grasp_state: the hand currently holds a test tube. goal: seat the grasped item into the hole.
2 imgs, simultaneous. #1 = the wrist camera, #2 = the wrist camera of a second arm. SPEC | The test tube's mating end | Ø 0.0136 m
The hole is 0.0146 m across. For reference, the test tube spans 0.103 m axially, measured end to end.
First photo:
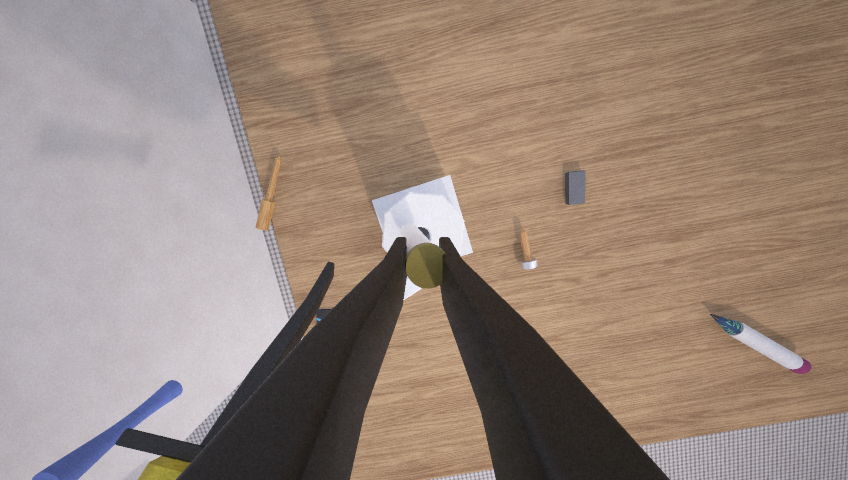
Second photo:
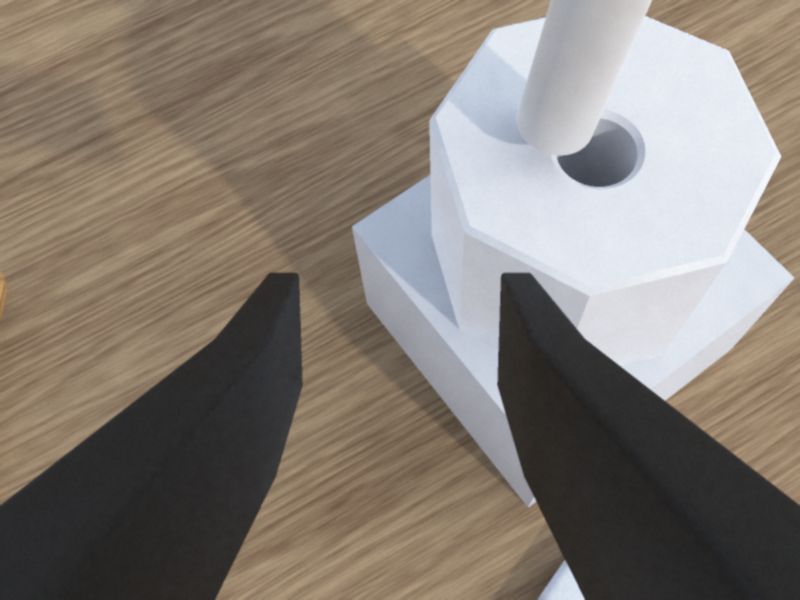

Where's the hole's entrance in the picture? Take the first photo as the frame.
(420, 237)

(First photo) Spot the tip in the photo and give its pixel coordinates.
(409, 232)

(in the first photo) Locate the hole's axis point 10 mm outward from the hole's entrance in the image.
(419, 239)

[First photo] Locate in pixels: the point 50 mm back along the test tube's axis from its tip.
(415, 243)

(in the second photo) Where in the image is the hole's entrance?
(597, 148)

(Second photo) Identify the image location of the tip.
(553, 126)

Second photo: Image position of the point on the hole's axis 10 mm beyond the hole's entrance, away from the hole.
(607, 115)

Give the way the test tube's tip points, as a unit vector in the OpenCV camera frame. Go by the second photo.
[-0.07, 0.43, 0.90]

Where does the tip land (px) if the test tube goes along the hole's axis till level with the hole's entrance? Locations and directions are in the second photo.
(550, 142)

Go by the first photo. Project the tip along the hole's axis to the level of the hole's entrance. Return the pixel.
(409, 231)

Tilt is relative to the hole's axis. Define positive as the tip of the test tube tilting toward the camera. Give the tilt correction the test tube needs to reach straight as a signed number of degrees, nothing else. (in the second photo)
-4

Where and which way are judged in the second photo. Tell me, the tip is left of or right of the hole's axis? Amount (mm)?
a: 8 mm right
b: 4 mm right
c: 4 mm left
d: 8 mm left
d

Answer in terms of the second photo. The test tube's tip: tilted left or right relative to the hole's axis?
Left

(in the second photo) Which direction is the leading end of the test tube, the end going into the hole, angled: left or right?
left

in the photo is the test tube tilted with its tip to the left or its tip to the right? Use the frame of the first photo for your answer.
left

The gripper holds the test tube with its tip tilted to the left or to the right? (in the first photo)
The tip is tilted to the left.
